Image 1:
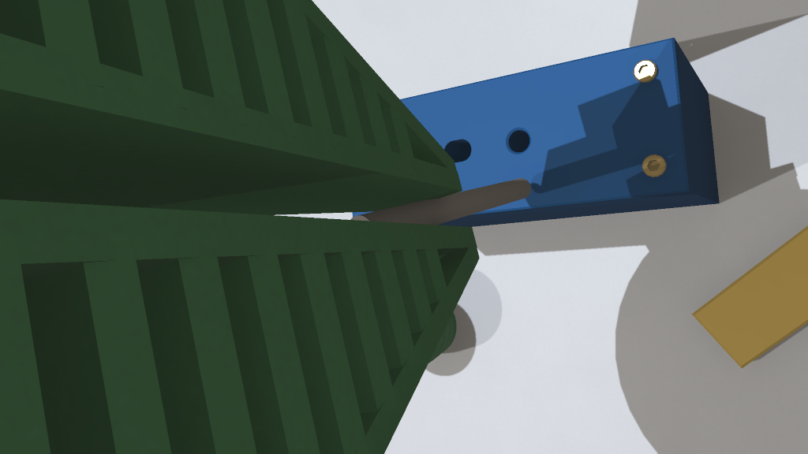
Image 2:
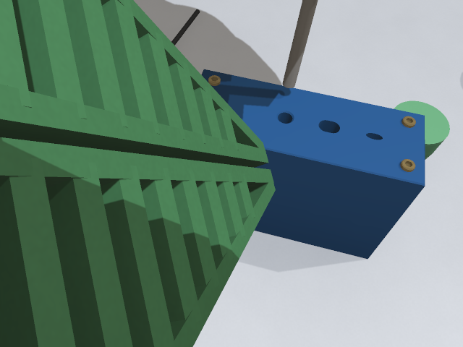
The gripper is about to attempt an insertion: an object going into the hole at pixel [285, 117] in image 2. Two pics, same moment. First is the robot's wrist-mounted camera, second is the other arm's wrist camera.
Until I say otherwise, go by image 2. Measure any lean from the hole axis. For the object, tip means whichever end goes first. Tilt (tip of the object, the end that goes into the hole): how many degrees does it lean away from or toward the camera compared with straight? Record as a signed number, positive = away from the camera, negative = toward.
-9.1°
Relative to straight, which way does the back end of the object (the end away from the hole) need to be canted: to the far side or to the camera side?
Camera side
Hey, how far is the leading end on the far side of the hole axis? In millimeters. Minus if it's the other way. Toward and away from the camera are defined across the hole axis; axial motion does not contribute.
10.7
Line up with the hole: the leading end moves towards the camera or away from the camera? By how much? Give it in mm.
10.7 mm towards
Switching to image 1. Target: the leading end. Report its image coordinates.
(521, 188)
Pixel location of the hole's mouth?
(518, 141)
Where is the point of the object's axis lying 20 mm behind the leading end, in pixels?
(478, 200)
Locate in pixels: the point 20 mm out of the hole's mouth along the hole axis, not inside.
(478, 127)
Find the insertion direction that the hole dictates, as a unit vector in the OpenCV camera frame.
[0.52, 0.02, 0.85]
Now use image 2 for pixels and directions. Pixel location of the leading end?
(288, 84)
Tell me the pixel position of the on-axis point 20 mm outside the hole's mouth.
(295, 70)
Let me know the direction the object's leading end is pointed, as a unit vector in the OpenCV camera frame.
[-0.11, 0.68, 0.73]
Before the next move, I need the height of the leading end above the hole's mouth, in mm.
4.3
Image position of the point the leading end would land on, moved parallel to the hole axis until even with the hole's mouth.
(286, 93)
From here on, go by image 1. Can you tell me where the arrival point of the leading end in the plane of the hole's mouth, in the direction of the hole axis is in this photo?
(528, 189)
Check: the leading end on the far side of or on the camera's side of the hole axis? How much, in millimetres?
5.2 mm to the camera's side
